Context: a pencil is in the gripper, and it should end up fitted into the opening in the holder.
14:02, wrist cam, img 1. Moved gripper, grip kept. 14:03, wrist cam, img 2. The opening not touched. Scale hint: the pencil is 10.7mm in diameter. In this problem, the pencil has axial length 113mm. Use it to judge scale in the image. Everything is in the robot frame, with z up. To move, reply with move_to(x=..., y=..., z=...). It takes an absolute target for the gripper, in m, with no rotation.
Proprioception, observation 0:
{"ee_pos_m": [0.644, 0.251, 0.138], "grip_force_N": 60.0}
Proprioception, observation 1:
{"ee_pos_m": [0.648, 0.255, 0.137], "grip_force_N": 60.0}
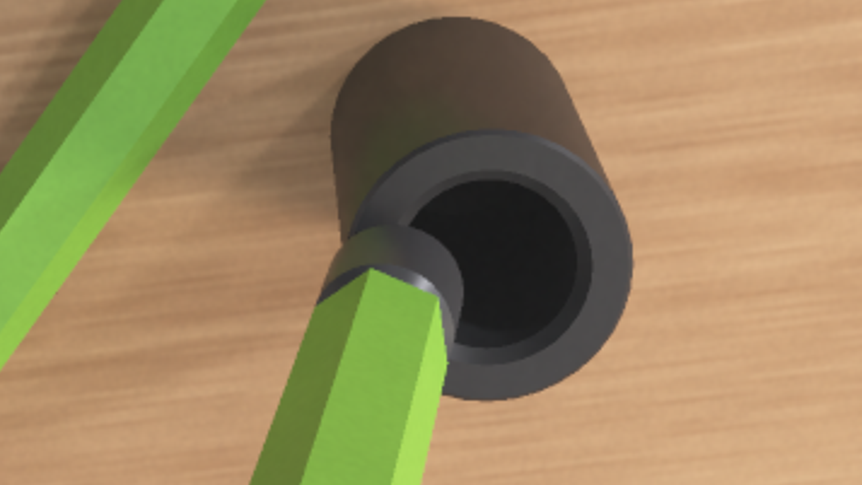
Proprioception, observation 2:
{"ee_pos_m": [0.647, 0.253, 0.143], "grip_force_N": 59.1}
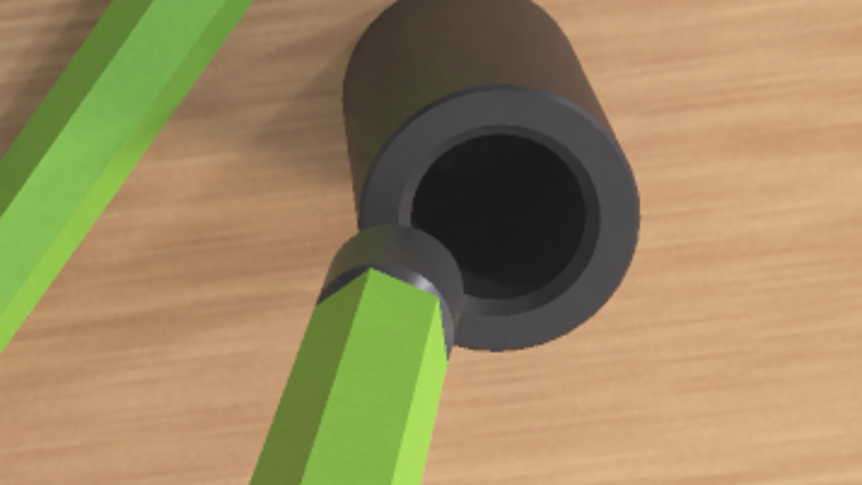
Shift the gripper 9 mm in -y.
move_to(x=0.647, y=0.244, z=0.143)
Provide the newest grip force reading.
59.1 N
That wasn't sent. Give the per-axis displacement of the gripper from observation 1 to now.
[-0.001, -0.002, 0.006]
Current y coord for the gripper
0.253 m
